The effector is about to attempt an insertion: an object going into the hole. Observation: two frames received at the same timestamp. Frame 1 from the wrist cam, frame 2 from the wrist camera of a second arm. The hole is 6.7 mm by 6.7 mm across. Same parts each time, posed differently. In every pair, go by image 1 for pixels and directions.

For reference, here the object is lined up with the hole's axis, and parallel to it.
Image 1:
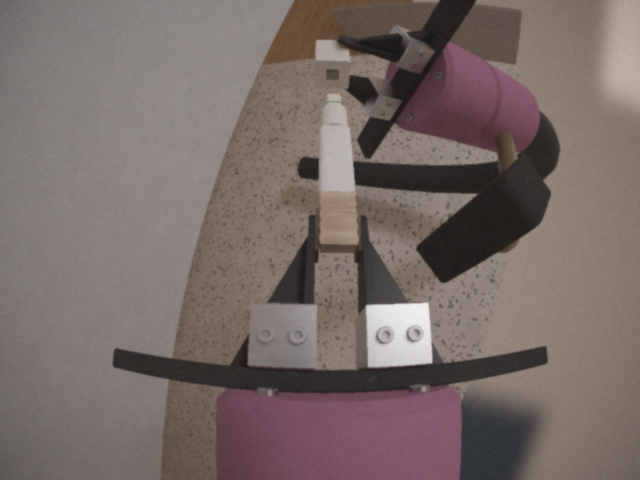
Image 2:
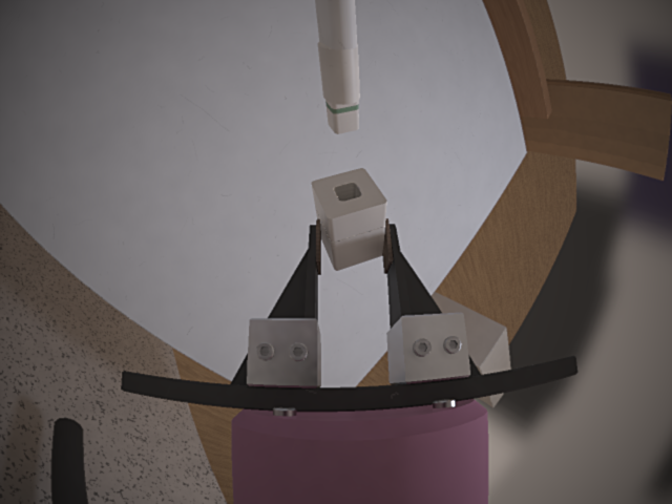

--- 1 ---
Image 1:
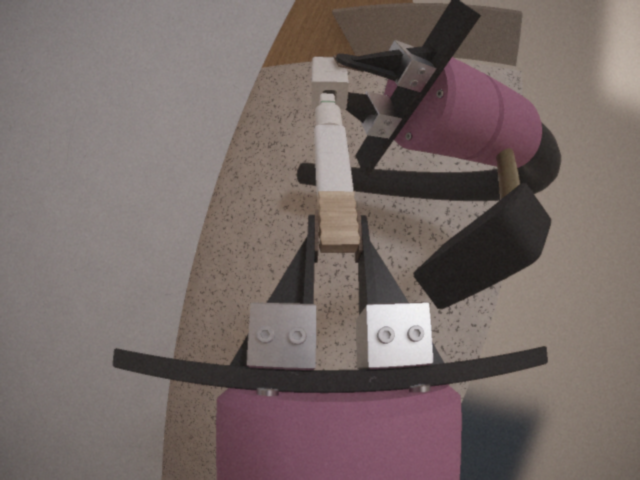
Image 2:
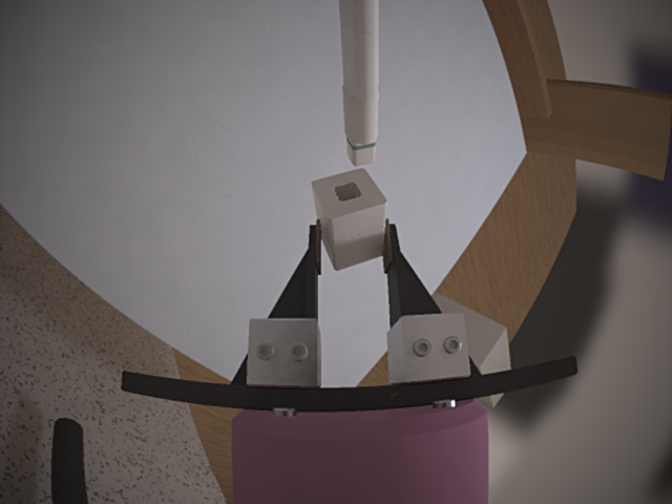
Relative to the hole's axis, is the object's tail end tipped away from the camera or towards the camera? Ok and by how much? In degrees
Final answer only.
0°
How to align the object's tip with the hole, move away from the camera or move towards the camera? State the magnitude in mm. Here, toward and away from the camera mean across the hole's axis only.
Away, 4.9 mm
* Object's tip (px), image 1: x=326, y=98
